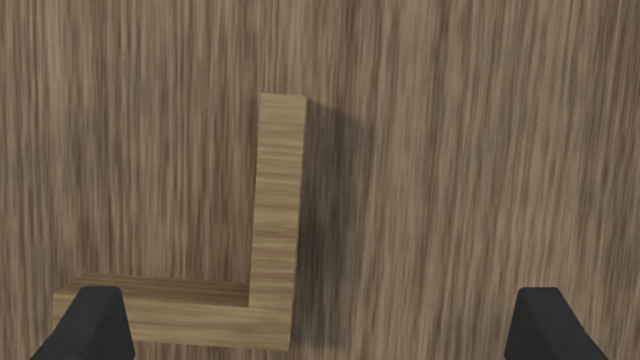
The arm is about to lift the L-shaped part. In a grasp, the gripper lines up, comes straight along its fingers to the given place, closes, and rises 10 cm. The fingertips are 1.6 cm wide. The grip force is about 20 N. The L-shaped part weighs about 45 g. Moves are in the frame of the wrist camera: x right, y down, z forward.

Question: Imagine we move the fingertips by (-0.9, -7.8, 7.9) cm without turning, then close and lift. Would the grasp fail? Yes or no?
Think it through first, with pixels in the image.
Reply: Open fingertips: (184, 44) and (402, 44)
Their height above the table: 2.4 cm
Way in: clear.
Between the pads: nothing. They close 0.7 cm to the side of it.
Answer: Yes

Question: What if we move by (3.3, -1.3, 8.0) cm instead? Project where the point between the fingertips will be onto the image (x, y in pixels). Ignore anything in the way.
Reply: (411, 224)

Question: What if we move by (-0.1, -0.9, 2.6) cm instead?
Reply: (314, 257)

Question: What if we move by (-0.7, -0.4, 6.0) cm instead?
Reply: (297, 257)

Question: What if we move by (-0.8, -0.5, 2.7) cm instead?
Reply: (287, 273)

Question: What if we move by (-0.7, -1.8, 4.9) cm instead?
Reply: (296, 218)

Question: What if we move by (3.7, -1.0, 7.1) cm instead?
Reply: (426, 235)
